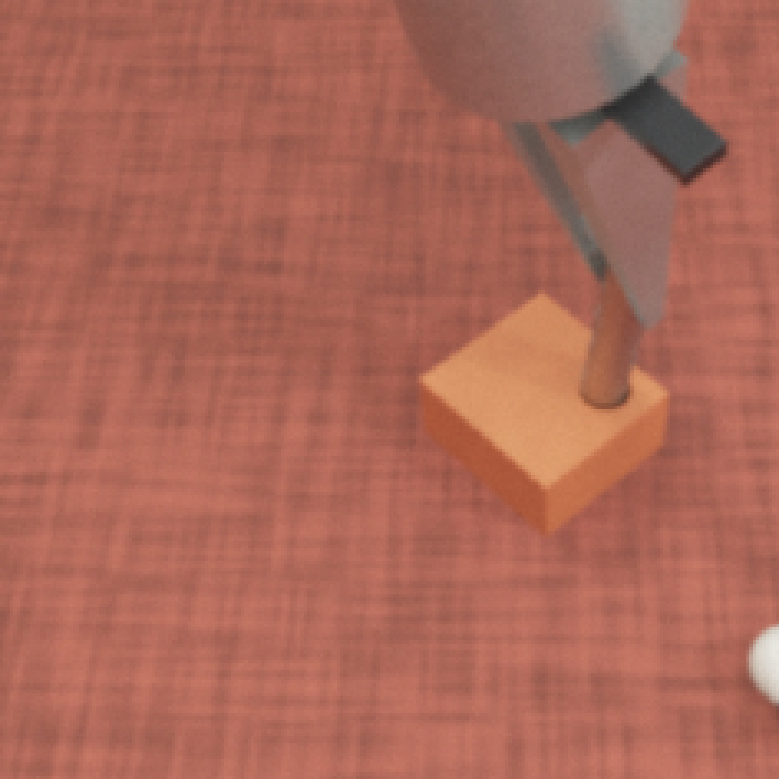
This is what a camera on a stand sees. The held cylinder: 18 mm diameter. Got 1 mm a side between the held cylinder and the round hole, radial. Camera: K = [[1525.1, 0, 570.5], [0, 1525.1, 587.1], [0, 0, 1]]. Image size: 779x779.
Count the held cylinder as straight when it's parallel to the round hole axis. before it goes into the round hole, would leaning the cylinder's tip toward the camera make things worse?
no
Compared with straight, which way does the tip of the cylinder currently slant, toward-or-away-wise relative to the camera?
Away from the camera
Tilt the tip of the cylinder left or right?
Right
